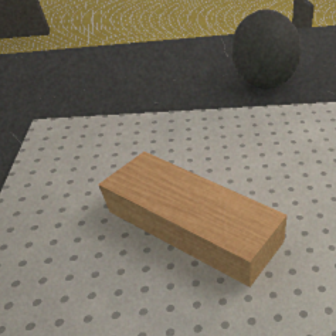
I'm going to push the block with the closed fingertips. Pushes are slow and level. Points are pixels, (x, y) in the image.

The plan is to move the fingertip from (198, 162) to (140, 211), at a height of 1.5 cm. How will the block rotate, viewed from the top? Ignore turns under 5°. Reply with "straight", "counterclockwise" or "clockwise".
counterclockwise
